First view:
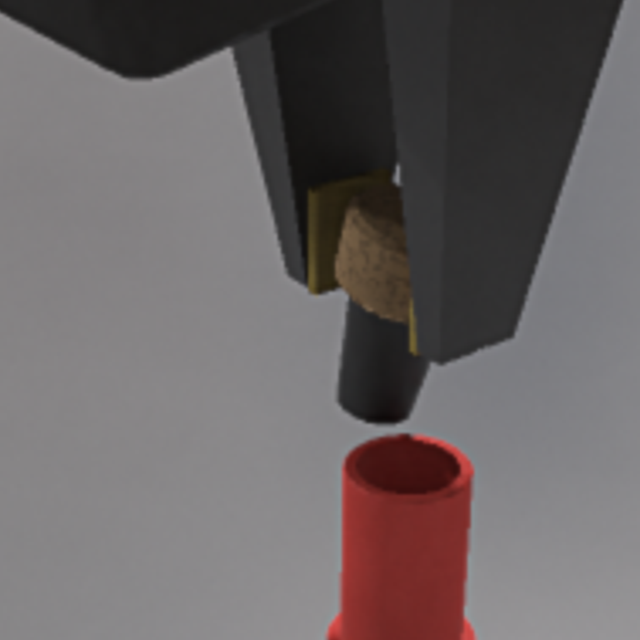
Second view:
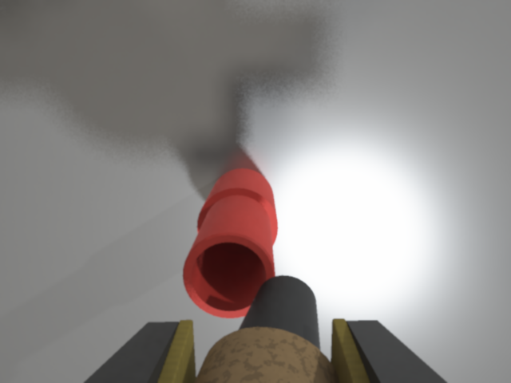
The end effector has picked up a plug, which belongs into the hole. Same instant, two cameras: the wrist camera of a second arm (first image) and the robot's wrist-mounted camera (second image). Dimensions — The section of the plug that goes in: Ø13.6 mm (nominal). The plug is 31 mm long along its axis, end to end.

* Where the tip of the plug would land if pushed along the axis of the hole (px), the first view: [373, 428]
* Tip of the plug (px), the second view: [286, 301]
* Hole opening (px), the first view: [408, 466]
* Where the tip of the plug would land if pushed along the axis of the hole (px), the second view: [284, 290]

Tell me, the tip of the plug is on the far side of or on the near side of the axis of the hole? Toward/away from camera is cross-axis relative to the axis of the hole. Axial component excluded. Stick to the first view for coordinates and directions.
Far side

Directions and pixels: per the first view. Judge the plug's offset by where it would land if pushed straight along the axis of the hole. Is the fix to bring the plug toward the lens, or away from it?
Toward the lens, 10 mm.
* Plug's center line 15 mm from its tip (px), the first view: [396, 314]

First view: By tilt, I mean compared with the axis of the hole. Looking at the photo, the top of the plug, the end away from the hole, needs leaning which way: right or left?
left

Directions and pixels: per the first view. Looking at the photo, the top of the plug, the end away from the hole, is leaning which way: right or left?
right
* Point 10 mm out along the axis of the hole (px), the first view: [411, 404]
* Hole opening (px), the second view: [228, 277]

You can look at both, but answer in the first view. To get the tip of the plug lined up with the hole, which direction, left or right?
Right

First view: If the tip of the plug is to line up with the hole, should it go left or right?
Right
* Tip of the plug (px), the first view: [374, 401]
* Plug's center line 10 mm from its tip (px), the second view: [279, 337]
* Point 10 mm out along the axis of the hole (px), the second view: [224, 303]

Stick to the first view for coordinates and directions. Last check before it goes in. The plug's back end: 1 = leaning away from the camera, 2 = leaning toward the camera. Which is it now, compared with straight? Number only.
2
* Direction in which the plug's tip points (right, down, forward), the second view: [0.19, -0.30, 0.93]
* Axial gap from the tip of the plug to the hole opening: 4 mm

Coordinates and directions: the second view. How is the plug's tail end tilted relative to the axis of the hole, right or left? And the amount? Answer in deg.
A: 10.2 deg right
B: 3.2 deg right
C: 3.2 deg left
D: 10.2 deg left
D
